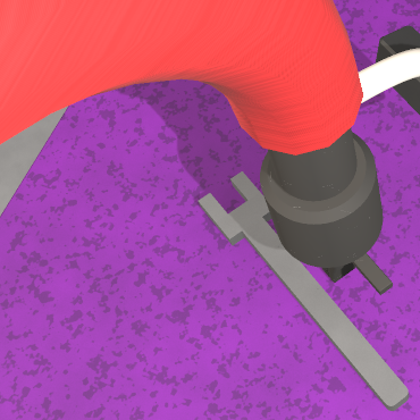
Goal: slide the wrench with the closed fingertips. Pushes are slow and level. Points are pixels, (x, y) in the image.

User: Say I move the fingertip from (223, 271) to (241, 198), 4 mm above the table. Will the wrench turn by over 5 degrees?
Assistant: Yes
